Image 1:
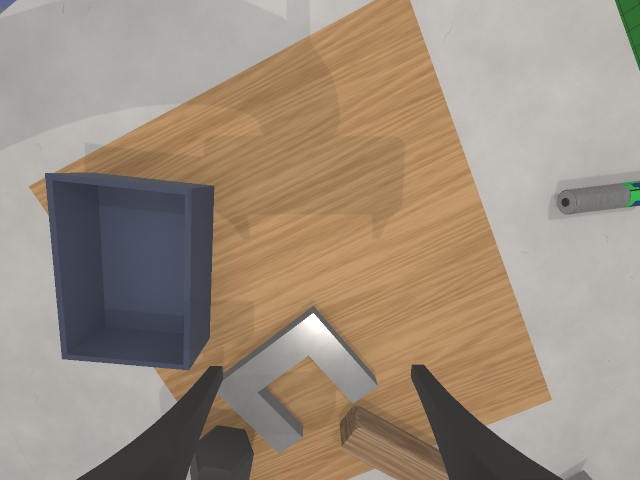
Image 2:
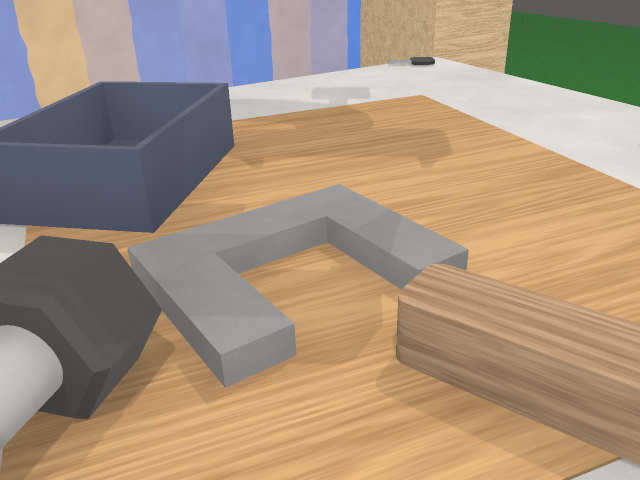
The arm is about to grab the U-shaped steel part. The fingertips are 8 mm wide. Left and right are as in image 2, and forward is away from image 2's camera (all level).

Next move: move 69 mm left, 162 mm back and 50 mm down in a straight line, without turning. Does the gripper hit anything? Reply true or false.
false
